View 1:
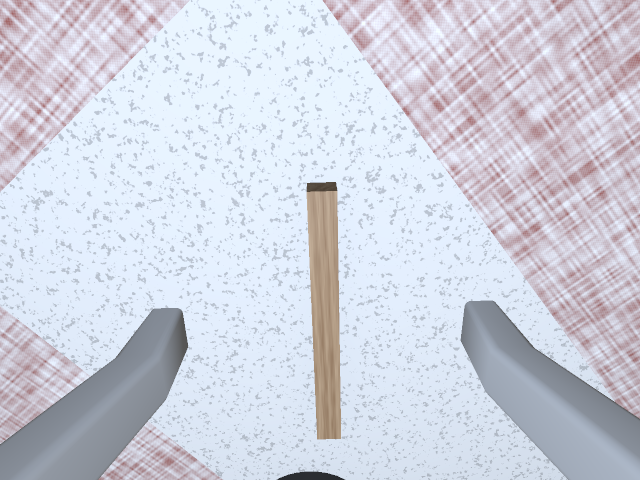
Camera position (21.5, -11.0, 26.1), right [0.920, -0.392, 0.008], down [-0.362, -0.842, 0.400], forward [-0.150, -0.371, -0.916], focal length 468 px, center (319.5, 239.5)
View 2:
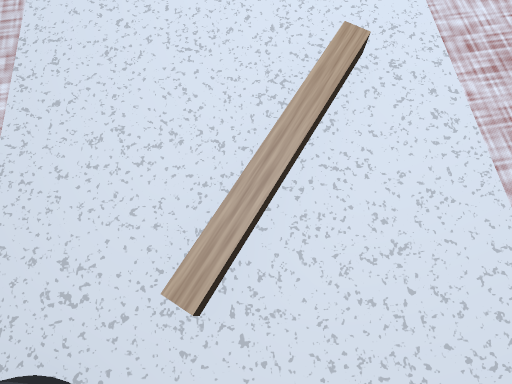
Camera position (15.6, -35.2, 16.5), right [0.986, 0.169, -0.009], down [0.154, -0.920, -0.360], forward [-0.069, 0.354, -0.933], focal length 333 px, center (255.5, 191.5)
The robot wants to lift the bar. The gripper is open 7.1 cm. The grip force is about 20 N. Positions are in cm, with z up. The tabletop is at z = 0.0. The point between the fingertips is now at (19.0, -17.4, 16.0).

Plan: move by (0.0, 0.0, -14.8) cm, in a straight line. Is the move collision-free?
Yes
